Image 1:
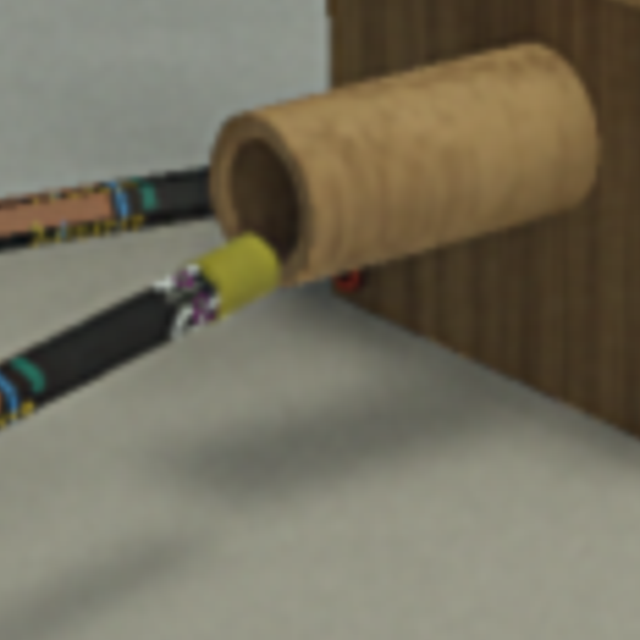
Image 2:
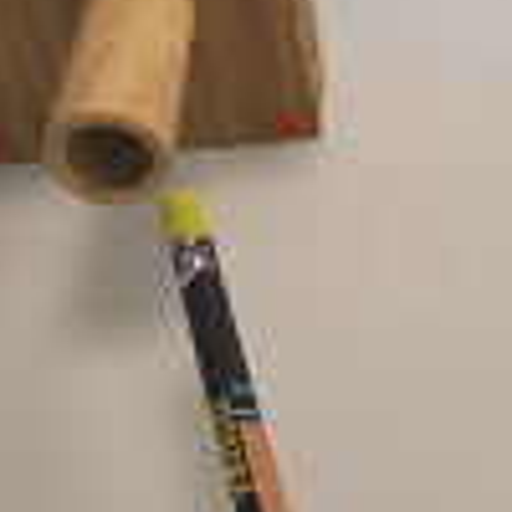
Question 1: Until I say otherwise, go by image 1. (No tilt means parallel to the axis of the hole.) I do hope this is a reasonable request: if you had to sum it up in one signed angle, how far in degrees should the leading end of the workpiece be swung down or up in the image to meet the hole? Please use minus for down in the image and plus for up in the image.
-8.5°
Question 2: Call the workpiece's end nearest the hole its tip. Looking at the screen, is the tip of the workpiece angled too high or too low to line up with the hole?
Too high
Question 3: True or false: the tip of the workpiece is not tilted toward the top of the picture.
False
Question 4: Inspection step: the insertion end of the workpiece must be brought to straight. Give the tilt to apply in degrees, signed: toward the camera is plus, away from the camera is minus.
12.2°
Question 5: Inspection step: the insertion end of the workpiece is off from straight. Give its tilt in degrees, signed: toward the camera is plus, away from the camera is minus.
-12.2°
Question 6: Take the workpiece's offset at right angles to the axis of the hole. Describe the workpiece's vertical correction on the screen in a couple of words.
Move it up
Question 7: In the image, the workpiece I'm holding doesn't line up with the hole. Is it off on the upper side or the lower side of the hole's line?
lower
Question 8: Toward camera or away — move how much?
11 mm away from the camera.
